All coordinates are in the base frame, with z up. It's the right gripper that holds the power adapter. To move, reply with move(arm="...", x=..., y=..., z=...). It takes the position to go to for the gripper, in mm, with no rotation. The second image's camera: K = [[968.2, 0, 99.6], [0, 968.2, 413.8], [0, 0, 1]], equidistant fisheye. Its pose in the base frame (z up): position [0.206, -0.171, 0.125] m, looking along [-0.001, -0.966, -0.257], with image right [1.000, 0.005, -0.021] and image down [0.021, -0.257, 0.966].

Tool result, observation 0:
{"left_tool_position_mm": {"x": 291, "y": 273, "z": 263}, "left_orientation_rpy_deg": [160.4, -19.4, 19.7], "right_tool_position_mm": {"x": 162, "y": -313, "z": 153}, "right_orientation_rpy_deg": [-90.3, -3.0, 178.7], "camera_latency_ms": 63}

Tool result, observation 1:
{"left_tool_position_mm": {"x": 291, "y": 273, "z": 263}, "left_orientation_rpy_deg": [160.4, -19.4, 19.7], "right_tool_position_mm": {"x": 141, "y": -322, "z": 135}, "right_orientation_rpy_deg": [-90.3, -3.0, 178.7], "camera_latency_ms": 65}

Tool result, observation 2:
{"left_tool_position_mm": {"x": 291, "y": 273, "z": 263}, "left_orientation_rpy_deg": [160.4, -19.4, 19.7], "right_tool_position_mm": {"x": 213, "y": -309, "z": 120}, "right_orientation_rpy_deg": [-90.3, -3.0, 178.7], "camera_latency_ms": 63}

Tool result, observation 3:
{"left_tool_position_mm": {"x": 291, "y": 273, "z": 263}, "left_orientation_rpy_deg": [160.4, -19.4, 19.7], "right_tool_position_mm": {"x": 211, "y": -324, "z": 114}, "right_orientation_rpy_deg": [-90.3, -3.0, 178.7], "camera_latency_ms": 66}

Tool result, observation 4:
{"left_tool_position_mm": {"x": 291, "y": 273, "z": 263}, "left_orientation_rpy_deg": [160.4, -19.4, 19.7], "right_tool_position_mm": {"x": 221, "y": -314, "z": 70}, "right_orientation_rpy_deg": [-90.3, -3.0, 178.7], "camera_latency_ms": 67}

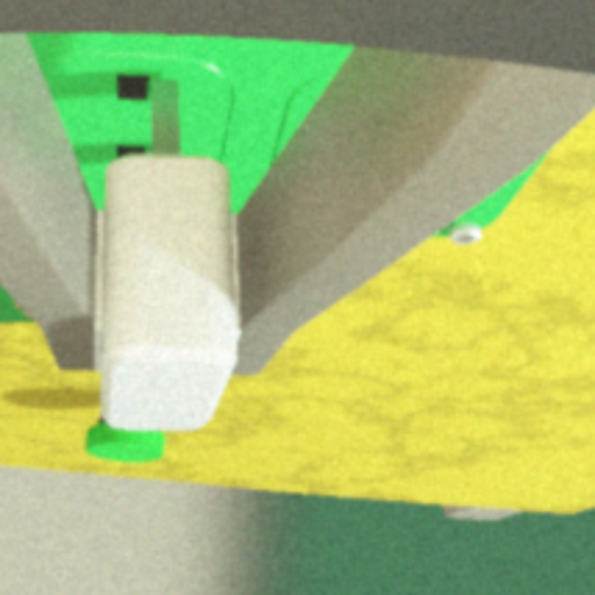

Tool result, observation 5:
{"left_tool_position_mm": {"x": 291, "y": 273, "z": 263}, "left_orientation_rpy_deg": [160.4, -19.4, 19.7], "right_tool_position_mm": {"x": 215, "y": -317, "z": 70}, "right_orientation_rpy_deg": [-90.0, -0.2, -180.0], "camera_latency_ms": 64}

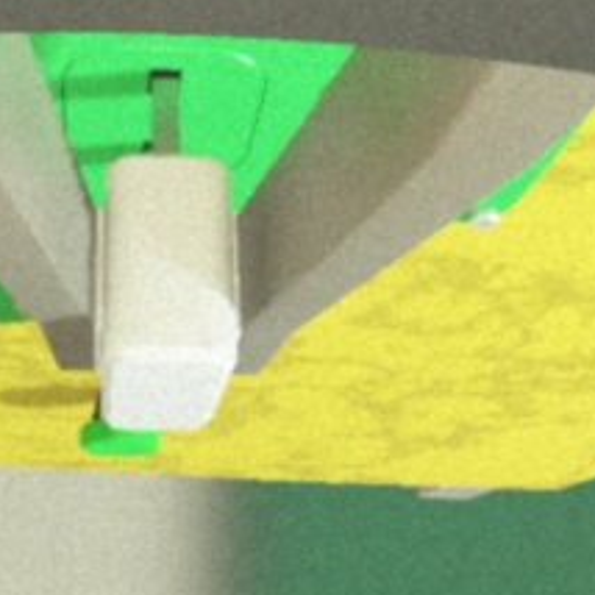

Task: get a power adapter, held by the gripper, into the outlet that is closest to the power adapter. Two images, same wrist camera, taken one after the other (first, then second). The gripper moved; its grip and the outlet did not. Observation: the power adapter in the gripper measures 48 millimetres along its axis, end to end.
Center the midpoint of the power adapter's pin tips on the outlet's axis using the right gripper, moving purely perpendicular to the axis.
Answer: move(arm="right", x=215, y=-317, z=70)
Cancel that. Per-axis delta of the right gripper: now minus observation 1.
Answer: {"x": 74, "y": 5, "z": -65}
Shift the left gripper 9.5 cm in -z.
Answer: move(arm="left", x=291, y=273, z=168)
